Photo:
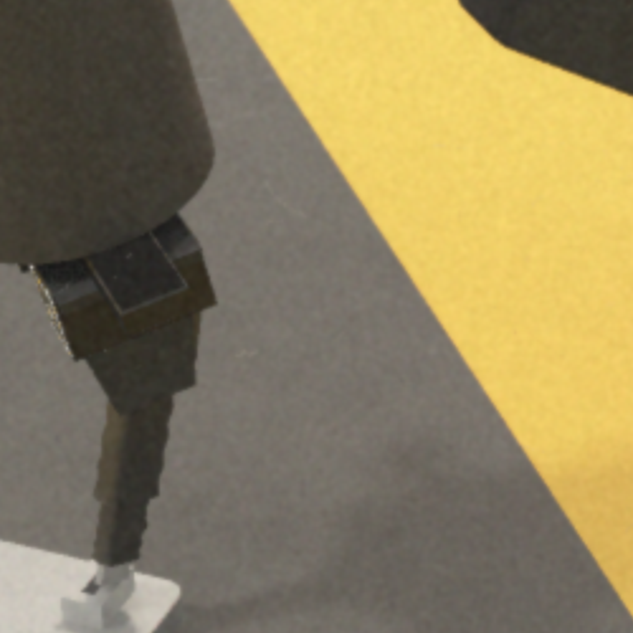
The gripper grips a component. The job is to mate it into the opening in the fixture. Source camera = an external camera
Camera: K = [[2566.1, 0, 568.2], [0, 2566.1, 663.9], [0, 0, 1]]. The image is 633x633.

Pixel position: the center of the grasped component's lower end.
[111, 581]
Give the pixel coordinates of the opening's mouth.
[97, 581]
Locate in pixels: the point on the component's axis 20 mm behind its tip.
[124, 504]
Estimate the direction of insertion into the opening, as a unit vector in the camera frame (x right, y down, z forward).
[-0.04, 0.79, 0.61]
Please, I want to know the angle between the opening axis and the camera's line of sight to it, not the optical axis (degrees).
54
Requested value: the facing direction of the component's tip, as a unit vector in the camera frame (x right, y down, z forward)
[-0.23, 0.84, 0.49]
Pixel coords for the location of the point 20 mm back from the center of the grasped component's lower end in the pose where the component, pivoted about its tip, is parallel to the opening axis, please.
[105, 508]
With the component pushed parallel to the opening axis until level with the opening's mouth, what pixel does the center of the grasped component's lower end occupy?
[112, 585]
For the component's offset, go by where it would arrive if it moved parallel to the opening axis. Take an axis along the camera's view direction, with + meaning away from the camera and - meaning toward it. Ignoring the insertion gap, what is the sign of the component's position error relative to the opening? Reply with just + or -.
-
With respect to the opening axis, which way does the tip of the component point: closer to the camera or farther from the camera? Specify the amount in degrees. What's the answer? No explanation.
5 deg closer
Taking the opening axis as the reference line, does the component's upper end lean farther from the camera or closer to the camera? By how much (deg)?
5 deg farther
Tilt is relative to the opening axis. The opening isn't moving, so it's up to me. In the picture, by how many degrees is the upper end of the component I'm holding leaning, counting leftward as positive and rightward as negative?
-12°
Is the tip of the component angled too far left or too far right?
Too far left
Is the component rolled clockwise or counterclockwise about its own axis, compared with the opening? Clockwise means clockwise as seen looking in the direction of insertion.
clockwise
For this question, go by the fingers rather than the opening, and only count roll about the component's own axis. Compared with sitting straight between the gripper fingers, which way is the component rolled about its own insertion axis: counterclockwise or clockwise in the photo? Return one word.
counterclockwise
